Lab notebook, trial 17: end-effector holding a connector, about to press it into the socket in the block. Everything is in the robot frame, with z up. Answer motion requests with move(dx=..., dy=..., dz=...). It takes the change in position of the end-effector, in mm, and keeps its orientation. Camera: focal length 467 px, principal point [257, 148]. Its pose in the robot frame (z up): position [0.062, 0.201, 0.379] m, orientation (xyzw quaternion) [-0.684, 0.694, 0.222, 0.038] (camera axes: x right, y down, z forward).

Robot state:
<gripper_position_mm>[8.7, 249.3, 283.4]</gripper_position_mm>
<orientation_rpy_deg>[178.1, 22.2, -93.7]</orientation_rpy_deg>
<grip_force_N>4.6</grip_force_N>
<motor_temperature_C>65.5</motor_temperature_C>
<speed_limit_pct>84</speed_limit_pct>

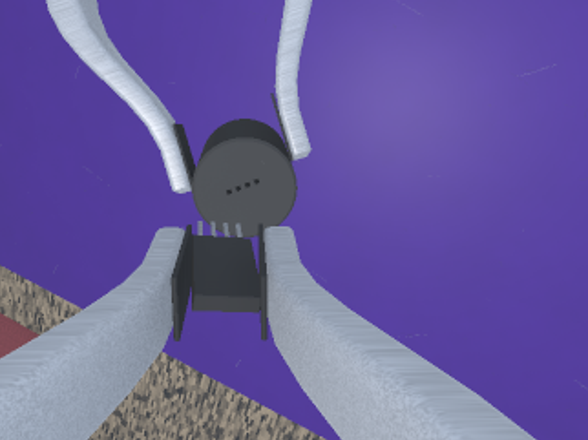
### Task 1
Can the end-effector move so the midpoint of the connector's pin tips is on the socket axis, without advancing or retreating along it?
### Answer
move(dx=-2.1, dy=-5.8, dz=-2.3)
